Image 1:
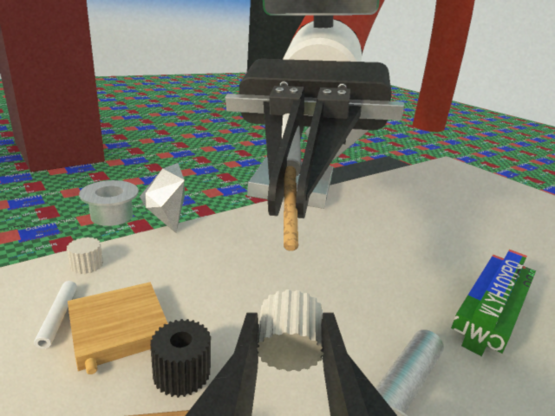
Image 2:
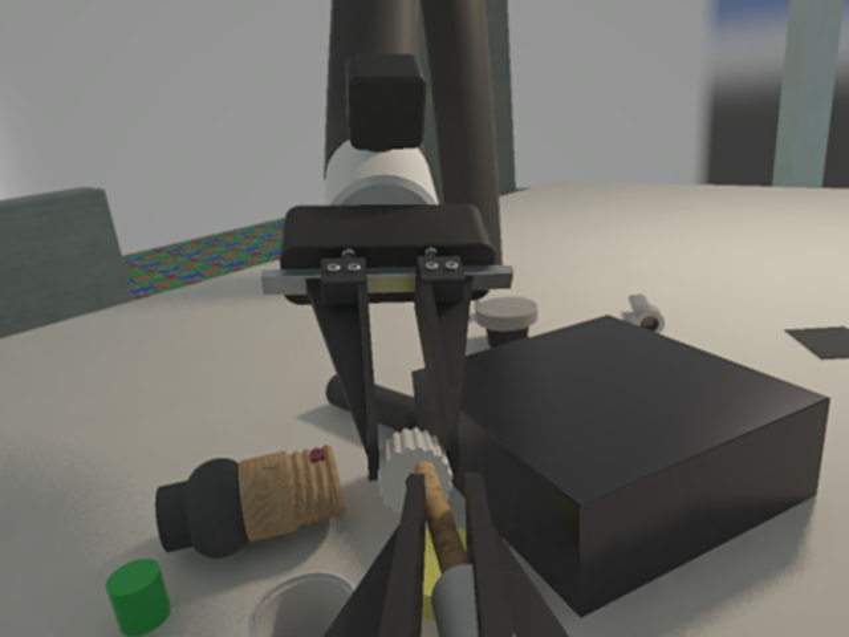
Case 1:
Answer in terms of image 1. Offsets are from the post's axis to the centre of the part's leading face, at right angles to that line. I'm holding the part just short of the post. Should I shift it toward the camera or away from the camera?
I should shift it toward the camera.
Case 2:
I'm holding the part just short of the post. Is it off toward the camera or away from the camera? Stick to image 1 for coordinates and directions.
It's off away from the camera.
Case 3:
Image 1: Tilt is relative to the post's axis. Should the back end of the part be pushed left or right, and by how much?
Right, 3°
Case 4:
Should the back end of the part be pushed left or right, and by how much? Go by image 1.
Right, 3°
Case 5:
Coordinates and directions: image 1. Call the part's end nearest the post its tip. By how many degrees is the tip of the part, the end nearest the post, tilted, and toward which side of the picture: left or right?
3° to the right
